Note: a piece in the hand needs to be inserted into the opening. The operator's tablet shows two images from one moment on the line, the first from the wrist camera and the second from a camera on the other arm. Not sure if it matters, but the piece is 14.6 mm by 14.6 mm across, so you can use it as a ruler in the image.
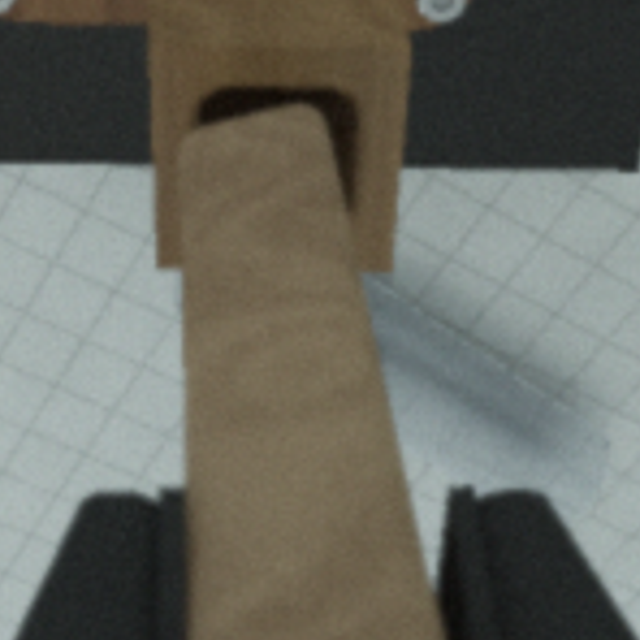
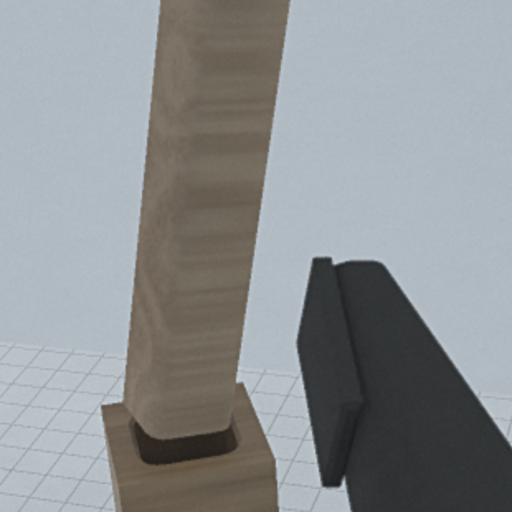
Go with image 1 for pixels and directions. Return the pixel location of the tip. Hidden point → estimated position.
[264, 186]
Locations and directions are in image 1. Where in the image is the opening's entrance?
[277, 164]
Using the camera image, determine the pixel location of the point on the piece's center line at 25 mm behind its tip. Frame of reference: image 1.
[277, 287]
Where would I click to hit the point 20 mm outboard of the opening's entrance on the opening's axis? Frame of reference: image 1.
[287, 278]
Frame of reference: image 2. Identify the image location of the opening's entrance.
[184, 431]
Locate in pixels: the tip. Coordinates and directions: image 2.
[175, 414]
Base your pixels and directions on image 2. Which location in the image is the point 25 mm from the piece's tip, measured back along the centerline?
[192, 273]
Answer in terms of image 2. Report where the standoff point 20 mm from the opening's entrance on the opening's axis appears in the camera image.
[172, 323]
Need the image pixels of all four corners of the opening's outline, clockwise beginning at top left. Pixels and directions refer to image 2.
[130, 414], [222, 399], [241, 449], [143, 465]
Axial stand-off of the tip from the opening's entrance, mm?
2.7 mm
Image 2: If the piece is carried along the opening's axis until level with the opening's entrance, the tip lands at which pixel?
[177, 427]
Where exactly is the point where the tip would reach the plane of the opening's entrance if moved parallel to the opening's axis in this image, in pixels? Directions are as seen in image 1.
[263, 172]
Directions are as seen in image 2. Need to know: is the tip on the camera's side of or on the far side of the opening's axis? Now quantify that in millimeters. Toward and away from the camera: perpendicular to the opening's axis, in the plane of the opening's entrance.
1.3 mm to the far side
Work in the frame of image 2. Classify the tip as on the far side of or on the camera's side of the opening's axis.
far side
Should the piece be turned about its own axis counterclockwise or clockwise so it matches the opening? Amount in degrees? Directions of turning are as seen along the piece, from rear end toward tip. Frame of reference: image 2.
15° clockwise
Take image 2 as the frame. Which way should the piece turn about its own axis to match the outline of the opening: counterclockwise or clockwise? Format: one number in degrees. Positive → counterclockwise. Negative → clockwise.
-15
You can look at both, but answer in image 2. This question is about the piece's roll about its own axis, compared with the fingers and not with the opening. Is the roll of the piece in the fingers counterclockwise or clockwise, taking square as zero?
counterclockwise
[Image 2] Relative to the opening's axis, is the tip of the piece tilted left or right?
left
